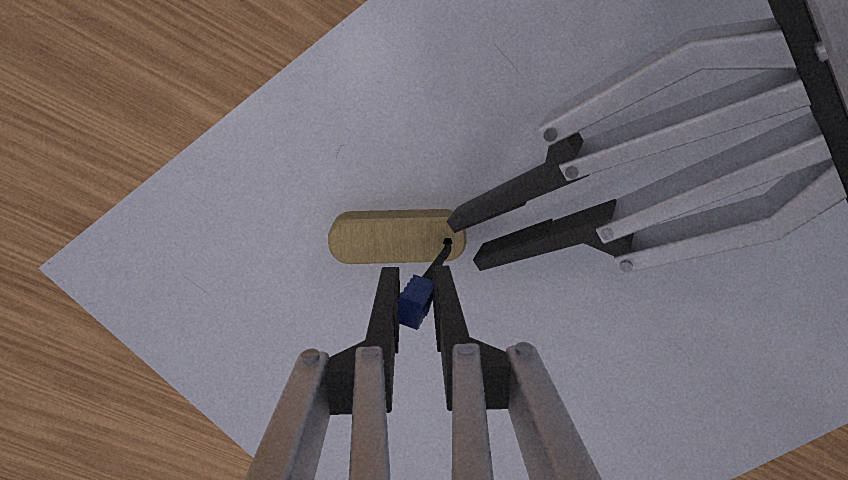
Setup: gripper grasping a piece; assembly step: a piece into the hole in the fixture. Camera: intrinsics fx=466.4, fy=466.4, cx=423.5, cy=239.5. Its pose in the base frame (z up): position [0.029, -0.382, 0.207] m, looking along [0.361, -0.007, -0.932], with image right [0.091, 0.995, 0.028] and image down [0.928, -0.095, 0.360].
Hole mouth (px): x=447, y=241
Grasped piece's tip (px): x=448, y=247
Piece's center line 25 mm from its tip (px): x=434, y=269
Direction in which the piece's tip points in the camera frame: [0.26, -0.33, 0.91]
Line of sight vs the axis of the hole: 22 degrees
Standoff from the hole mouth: 1.2 mm
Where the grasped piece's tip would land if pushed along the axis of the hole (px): x=447, y=246
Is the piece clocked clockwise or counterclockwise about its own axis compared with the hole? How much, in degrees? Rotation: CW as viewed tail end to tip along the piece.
Can't tell exactly from this view: somewhere between 27 degrees clockwise and 2 degrees counterclockwise. I'd look again from closer, or from another side.
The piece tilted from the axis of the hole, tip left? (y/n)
No
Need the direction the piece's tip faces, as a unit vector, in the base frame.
[0.04, 0.28, -0.96]
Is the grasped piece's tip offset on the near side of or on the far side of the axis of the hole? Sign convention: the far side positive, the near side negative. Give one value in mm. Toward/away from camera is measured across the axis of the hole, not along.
2.2
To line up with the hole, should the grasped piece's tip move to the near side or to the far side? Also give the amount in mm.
2.2 mm to the near side
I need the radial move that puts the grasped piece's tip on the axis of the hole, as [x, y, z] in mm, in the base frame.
[-2.3, 0.1, 0.0]
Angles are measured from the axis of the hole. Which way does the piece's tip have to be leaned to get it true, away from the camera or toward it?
Toward
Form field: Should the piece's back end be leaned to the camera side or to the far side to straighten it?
The back end should be leaned 4° to the far side.
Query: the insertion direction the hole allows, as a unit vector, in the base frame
[0.00, 0.00, -1.00]
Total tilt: 16 degrees
